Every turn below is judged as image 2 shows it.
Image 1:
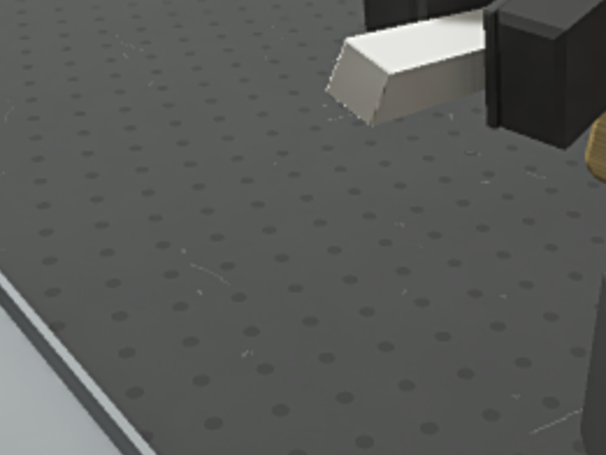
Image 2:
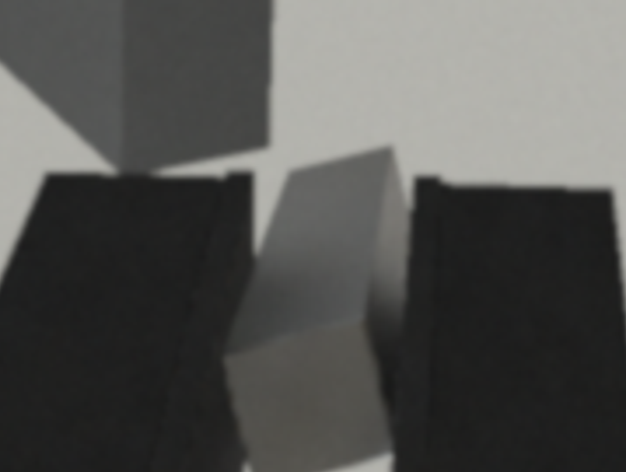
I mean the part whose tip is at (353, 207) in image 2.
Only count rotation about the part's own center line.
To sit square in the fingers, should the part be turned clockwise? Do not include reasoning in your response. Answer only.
Yes

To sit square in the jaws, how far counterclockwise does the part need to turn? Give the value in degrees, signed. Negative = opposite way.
-16

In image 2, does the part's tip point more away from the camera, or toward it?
Away
